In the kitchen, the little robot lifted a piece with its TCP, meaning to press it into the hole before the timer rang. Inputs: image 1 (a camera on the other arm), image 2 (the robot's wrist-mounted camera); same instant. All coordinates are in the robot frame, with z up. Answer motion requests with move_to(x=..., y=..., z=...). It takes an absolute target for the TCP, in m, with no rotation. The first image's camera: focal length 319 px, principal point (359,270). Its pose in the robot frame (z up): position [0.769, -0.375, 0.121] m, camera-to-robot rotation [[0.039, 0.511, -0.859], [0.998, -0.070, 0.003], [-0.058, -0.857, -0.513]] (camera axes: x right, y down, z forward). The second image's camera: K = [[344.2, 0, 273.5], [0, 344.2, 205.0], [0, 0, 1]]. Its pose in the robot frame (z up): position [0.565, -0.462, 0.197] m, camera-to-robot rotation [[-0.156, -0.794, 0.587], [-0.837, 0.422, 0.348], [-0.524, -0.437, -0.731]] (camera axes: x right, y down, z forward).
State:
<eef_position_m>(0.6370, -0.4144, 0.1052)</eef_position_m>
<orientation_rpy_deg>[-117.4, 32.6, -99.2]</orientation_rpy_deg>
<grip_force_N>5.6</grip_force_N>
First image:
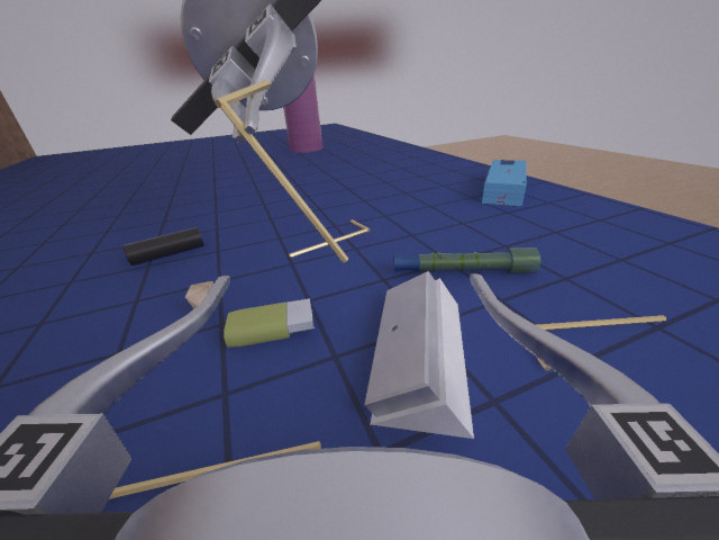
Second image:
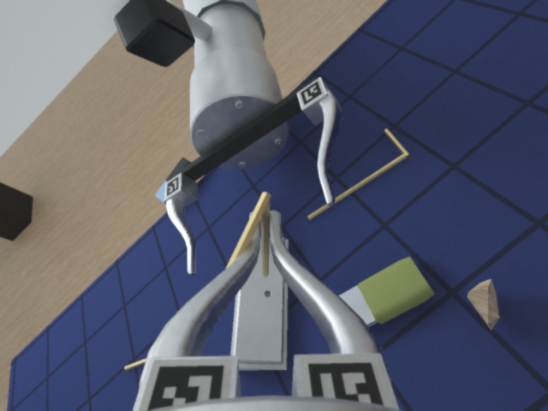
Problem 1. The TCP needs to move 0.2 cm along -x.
move_to(x=0.6350, y=-0.4144, z=0.1052)
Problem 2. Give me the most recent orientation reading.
[-117.4, 32.6, -99.2]
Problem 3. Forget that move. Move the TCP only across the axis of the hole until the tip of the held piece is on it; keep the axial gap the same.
move_to(x=0.6381, y=-0.4157, z=0.1045)
